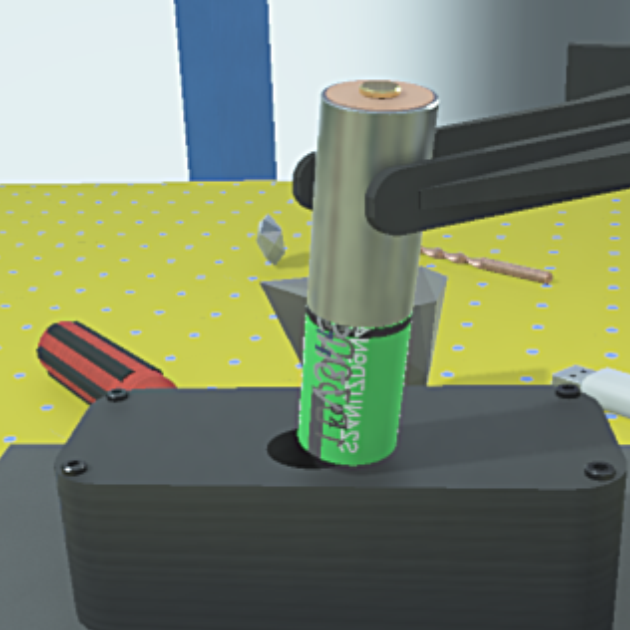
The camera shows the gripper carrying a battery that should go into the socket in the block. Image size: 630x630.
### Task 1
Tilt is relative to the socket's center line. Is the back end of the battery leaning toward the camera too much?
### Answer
Yes
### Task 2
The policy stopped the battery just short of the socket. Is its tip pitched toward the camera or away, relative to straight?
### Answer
Its tip is pitched away from the camera.
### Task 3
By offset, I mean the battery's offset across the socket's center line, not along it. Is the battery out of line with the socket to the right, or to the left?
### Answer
right
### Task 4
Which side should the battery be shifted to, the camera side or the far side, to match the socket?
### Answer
The far side, 4.1 mm.
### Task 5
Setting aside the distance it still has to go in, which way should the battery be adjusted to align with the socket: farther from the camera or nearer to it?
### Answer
Farther
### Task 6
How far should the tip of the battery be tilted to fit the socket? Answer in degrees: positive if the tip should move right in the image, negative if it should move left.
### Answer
+6°
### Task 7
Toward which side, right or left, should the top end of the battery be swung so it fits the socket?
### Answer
left
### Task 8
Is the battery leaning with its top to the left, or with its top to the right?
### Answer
Top to the right
